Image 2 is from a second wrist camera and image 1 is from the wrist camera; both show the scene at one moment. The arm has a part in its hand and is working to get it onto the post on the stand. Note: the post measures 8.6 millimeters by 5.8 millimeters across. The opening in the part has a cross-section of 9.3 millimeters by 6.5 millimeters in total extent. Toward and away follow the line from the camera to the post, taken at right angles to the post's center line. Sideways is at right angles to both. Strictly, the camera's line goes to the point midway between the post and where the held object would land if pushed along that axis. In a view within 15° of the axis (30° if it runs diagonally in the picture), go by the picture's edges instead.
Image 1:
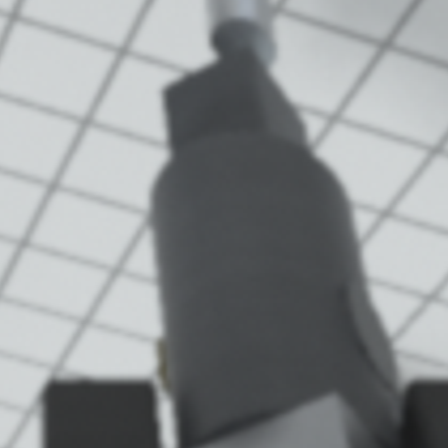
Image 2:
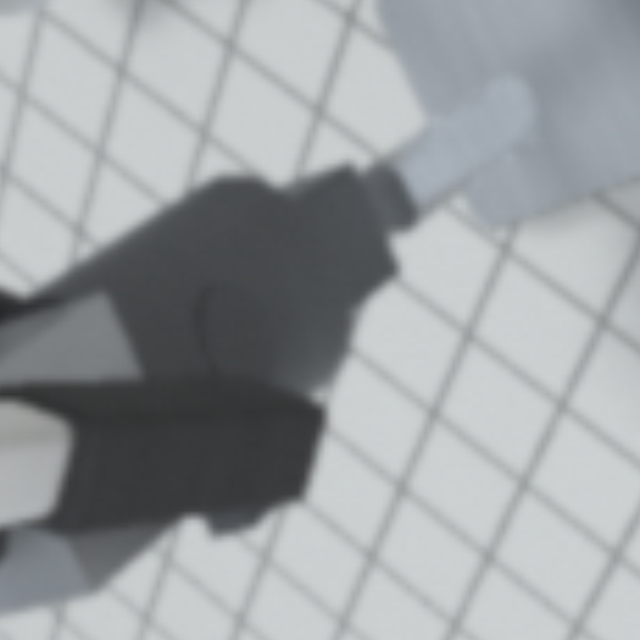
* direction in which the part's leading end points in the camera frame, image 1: [-0.05, -0.79, 0.61]
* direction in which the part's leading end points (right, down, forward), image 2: [0.46, -0.37, 0.81]
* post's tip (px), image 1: (243, 47)

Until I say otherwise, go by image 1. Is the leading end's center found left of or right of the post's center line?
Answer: left

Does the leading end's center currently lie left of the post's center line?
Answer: yes
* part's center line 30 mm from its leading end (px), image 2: (193, 337)
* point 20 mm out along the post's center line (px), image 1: (258, 184)
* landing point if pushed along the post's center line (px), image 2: (376, 203)

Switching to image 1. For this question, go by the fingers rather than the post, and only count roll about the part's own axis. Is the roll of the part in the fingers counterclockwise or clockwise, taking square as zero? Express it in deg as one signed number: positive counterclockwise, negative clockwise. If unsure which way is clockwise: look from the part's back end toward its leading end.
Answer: +32
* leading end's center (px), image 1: (233, 105)
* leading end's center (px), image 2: (340, 228)
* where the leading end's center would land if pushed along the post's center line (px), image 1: (228, 54)
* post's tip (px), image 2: (388, 199)

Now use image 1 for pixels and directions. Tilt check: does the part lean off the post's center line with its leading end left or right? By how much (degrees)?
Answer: left, 2°

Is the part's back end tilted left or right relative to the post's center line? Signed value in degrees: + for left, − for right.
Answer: -2
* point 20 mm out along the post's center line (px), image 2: (293, 267)

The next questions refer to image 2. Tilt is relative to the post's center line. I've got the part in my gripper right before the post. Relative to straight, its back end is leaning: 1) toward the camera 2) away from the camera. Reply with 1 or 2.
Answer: 1

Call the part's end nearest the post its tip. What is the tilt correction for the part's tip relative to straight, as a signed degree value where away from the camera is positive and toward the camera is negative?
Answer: -2°
